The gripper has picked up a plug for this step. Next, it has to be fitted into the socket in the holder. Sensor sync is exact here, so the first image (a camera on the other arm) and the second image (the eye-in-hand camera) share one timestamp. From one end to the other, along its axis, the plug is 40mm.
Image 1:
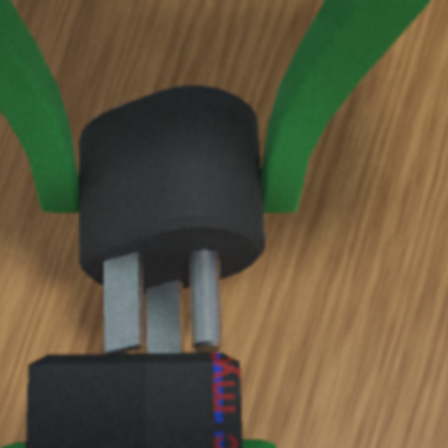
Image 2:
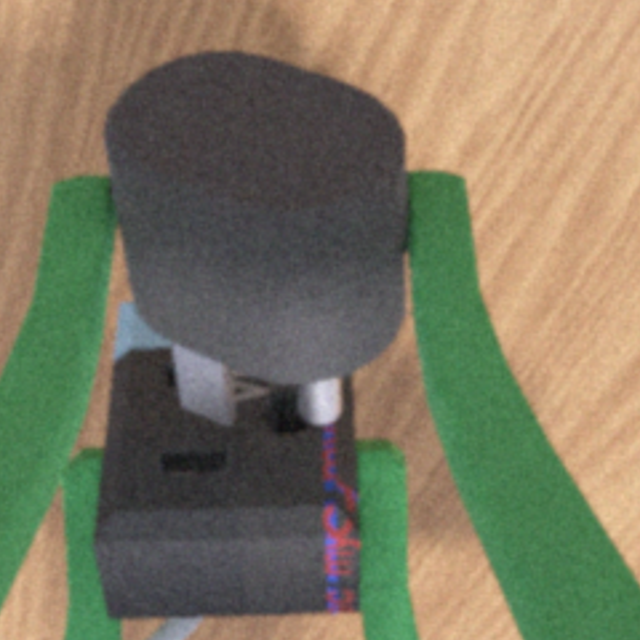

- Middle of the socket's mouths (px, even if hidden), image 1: [145, 383]
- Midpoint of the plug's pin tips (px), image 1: [174, 356]
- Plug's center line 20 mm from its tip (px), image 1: [170, 240]
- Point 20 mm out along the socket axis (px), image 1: [144, 265]
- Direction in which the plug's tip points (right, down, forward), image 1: [0.03, 0.96, -0.28]
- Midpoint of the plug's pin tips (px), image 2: [276, 391]
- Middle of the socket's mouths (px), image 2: [238, 414]
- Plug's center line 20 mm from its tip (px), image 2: [265, 271]
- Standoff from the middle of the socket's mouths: 4.2 mm
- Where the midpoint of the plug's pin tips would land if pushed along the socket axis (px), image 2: [277, 415]
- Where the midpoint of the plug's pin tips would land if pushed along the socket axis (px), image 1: [174, 382]

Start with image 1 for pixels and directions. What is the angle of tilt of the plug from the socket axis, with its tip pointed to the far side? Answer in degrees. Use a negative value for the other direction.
0

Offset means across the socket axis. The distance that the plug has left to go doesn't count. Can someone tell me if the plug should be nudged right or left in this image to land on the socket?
It should be nudged left.

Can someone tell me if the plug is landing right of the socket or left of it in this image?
It's landing right of it.

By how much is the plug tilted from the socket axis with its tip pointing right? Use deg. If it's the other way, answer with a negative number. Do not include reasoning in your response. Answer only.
1

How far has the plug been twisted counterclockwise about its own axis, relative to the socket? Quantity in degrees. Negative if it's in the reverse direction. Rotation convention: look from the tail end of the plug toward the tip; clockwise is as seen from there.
-30

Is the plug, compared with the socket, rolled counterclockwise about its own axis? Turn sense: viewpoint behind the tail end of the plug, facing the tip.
No

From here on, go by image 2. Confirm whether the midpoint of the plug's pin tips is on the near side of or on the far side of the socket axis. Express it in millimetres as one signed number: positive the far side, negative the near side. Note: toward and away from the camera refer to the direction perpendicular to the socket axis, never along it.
-0.5
